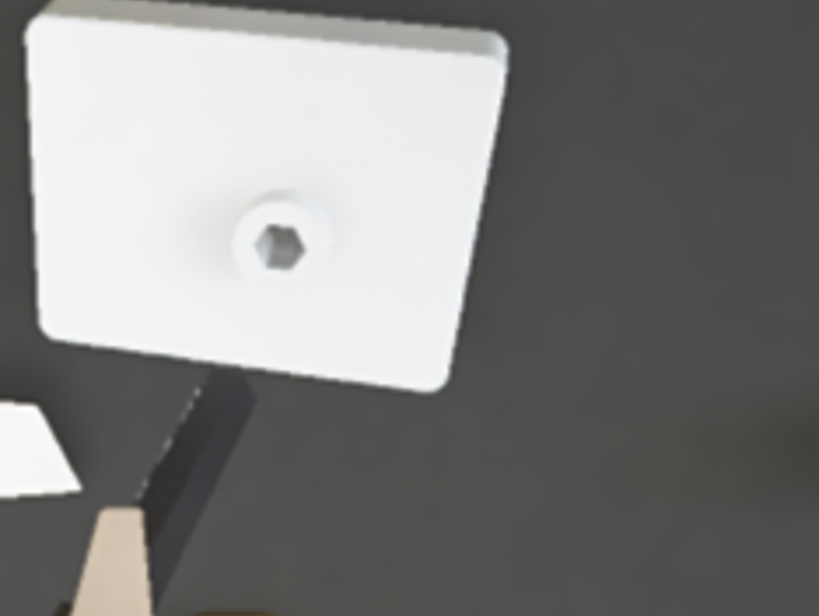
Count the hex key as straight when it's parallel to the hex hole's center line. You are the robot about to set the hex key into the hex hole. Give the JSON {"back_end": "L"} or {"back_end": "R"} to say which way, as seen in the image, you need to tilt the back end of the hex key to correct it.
{"back_end": "R"}

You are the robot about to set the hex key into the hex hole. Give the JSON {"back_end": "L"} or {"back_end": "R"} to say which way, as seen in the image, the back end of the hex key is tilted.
{"back_end": "L"}
